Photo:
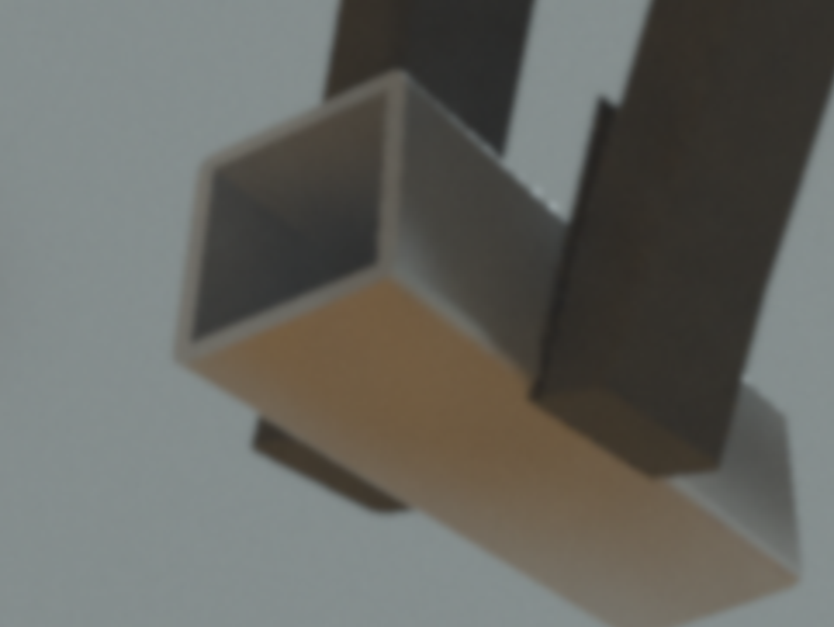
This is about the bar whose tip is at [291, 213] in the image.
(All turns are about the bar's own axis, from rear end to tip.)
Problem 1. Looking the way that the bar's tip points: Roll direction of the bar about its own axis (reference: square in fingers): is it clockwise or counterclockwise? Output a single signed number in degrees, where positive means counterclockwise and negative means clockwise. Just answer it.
-15.5
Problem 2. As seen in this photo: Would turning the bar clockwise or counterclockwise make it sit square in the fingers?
Clockwise
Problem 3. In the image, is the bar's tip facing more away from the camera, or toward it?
Toward
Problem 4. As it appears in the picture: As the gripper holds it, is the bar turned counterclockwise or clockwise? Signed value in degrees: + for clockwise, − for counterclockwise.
-15.5
